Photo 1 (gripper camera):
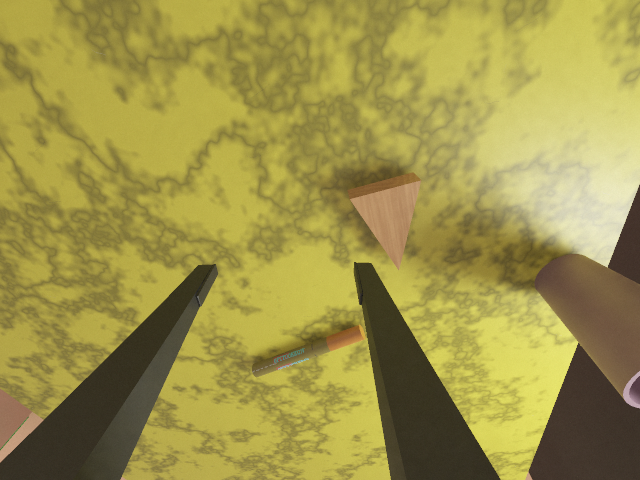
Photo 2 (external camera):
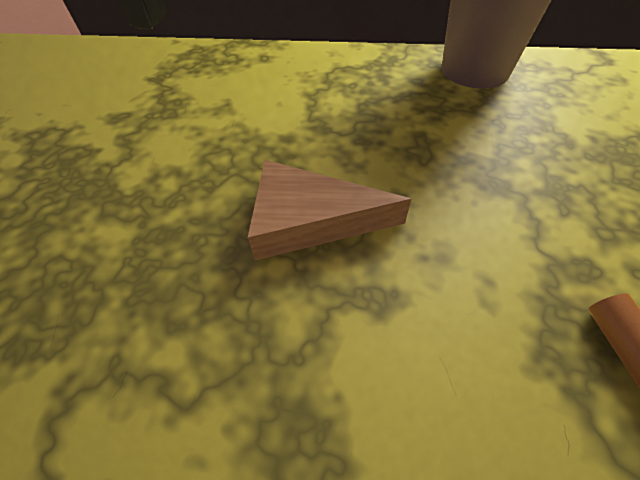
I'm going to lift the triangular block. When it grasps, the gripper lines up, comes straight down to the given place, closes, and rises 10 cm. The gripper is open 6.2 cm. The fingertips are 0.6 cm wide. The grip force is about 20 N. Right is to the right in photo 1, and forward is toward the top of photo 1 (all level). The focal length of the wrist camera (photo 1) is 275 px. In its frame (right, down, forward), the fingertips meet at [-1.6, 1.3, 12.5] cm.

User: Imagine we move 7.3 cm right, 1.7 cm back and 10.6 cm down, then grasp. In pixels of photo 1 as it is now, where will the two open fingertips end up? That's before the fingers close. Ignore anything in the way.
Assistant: [352, 207] and [428, 206]

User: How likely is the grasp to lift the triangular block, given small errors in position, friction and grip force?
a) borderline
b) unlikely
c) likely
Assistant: c
